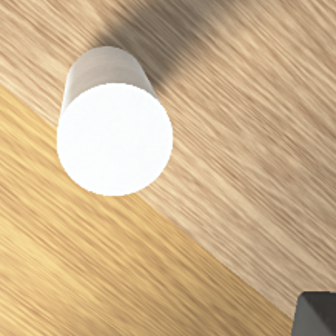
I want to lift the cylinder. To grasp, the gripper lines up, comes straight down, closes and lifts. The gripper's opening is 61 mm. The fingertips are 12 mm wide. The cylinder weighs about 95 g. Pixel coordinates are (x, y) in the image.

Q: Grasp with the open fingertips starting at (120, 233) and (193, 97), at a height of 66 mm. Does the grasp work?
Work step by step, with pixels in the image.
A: Way in: clear.
The fingers overlap it by 24 mm from their tips.
They only catch its edge, so the first finger pushes it aside.
Answer: No
